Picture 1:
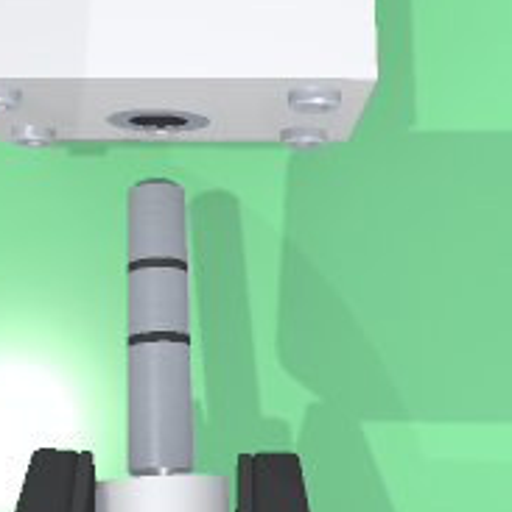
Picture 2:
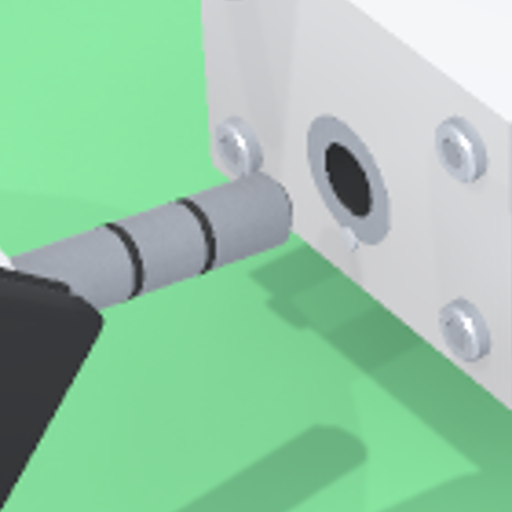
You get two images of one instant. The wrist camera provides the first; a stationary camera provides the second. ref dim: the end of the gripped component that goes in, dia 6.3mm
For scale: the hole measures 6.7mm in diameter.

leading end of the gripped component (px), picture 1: (155,185)
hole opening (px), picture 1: (158,121)
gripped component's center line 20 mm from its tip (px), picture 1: (159,373)
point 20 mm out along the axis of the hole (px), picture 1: (153,302)
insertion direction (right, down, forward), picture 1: [0.01, -0.96, 0.28]
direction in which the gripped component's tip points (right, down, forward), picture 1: [-0.04, -0.89, 0.46]
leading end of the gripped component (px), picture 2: (276,206)
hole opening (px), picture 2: (348,180)
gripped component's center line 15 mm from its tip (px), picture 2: (133,256)
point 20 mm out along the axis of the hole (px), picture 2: (151,275)
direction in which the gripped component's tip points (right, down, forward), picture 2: [0.77, -0.33, 0.54]
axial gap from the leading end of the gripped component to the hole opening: 7.4 mm
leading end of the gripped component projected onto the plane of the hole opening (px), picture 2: (348,171)
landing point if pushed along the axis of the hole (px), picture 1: (157,119)
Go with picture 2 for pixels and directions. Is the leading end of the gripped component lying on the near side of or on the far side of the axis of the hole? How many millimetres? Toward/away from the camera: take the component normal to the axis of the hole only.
0.6 mm to the near side
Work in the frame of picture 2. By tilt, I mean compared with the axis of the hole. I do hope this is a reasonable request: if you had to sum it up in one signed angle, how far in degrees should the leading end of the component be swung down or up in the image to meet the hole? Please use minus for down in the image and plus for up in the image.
+5°
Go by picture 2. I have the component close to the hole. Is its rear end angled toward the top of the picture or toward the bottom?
Top
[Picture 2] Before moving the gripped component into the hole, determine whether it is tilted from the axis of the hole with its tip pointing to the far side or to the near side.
far side
